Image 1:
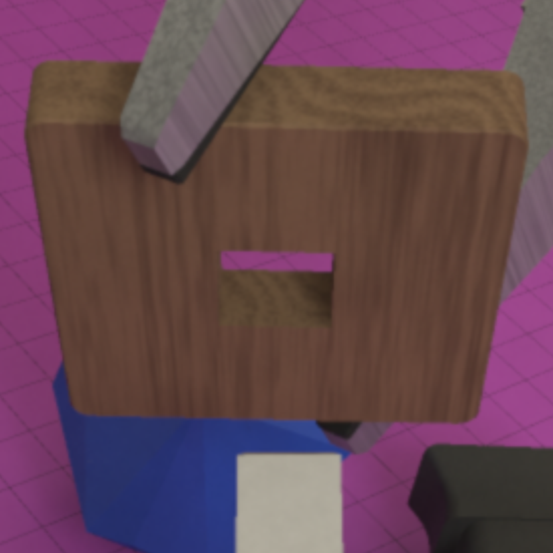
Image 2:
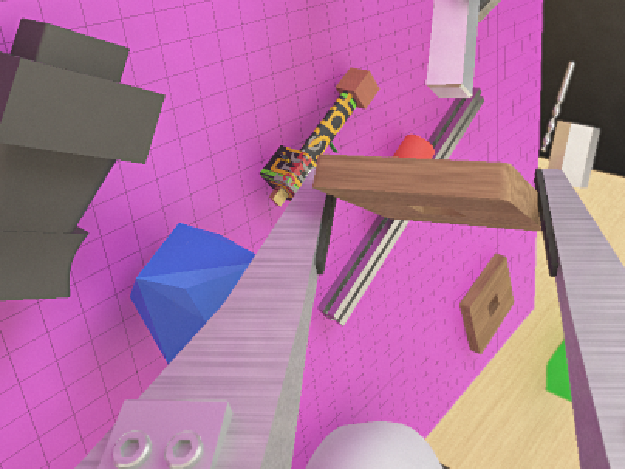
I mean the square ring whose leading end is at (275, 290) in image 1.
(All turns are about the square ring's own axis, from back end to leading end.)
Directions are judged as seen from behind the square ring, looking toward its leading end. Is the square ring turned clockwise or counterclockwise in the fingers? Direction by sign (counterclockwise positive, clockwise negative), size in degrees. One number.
19
